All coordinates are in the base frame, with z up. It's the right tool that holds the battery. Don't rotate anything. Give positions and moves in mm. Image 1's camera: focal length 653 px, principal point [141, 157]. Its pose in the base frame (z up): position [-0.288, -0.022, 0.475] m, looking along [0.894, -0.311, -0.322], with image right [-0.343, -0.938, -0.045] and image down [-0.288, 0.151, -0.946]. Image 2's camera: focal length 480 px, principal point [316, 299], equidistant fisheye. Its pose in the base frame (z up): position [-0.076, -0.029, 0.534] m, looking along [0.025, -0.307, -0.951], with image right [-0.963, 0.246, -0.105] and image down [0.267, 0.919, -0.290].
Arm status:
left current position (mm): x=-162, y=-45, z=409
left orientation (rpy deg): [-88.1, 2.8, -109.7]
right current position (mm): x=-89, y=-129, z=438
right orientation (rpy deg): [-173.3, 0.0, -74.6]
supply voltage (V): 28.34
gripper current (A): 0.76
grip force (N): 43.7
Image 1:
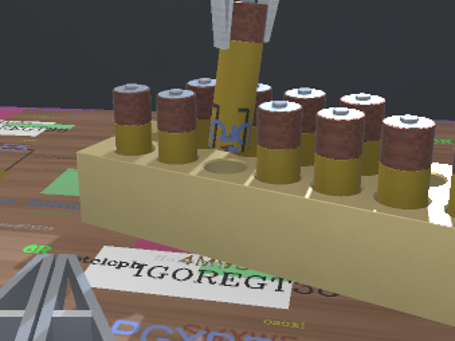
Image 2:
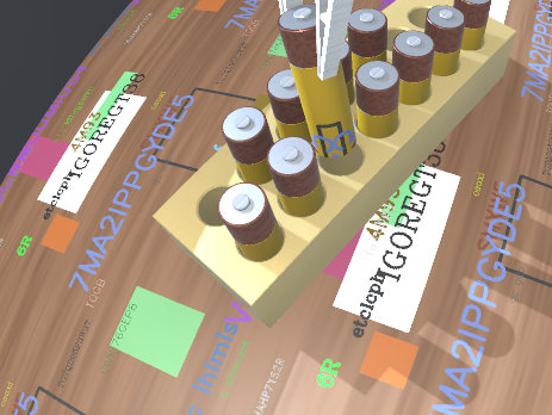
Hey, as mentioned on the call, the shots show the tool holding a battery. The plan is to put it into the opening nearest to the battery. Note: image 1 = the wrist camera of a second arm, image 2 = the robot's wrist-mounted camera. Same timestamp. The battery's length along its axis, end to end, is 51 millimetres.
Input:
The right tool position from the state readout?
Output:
x=-89, y=-129, z=438

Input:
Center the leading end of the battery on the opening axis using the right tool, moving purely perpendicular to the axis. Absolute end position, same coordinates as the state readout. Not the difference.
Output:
x=-90, y=-127, z=438
